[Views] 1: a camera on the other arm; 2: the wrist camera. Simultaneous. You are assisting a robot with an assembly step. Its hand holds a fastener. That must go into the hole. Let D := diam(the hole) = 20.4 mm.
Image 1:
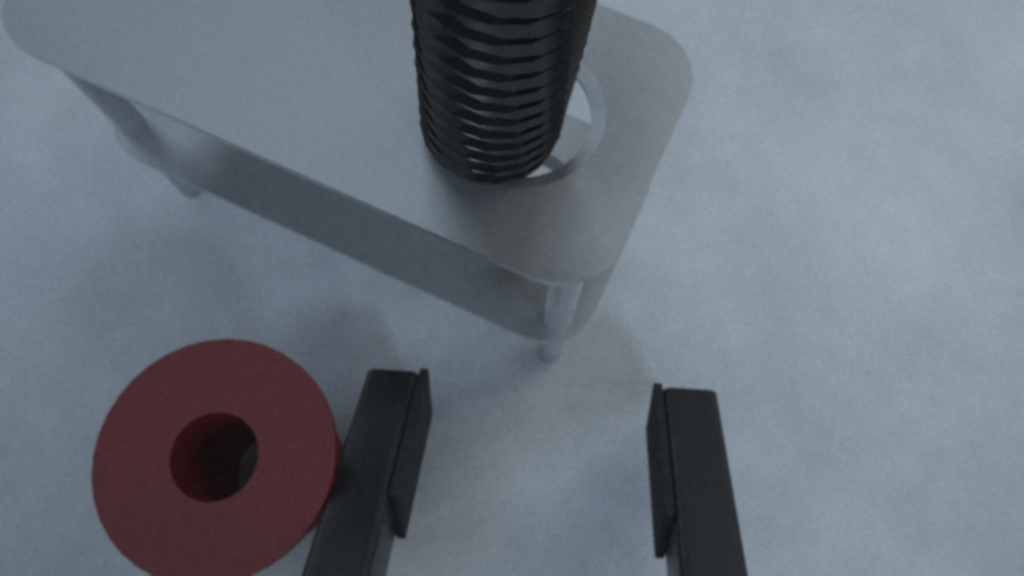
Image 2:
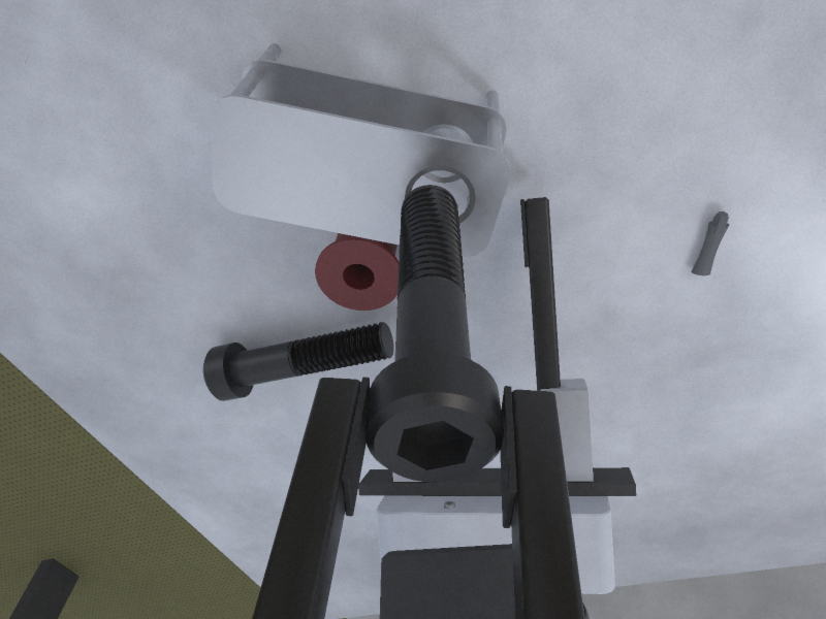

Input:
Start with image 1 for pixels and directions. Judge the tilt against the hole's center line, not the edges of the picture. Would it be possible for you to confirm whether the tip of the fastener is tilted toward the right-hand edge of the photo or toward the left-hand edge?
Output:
It is tilted toward the left-hand edge.

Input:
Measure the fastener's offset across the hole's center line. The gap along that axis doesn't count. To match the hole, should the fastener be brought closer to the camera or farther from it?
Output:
Farther

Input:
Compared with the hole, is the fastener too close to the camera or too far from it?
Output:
Too close

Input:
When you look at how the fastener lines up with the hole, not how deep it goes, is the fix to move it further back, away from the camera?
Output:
Yes

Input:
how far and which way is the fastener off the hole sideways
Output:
4.4 mm left

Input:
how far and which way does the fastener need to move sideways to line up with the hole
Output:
4.4 mm right
